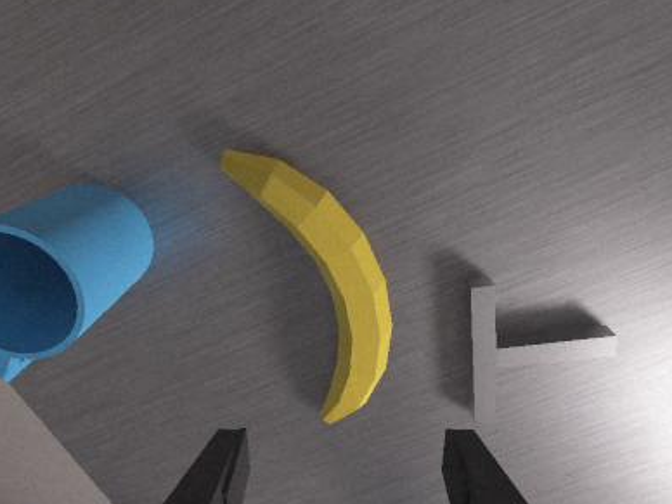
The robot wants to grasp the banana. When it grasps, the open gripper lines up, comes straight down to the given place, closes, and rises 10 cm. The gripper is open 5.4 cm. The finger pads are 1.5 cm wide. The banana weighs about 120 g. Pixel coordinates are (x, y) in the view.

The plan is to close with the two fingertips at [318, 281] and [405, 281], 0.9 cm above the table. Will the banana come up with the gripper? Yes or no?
Yes
